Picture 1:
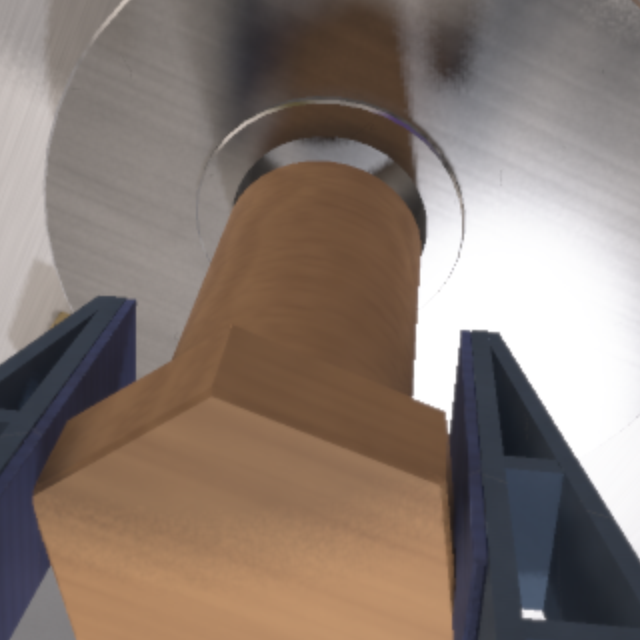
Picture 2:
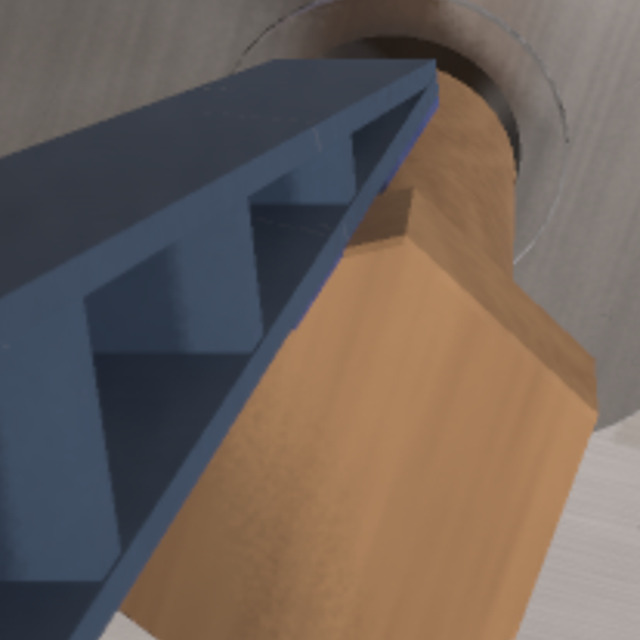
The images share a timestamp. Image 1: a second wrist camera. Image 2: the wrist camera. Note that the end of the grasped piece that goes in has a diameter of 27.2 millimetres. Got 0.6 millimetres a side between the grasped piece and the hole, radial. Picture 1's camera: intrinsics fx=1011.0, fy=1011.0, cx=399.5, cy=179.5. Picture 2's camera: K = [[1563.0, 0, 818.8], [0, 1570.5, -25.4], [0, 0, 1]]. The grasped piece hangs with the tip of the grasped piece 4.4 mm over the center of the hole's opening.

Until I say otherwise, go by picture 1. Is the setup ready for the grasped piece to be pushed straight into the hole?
Yes. It's lined up and straight, so push it straight in.
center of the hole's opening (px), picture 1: (329,225)
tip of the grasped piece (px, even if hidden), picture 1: (324,241)
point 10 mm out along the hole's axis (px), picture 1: (321,262)
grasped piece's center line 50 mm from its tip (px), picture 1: (265,506)
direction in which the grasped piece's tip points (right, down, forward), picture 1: [0.05, -0.46, 0.89]
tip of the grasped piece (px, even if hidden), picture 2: (390,171)
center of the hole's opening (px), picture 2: (393,154)
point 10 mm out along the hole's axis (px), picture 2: (385,191)
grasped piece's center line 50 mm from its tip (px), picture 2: (336,422)
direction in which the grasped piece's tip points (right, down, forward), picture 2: [-0.17, -0.28, 0.94]
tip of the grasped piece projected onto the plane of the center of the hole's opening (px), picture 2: (393,156)
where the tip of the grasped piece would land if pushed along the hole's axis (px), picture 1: (328,225)
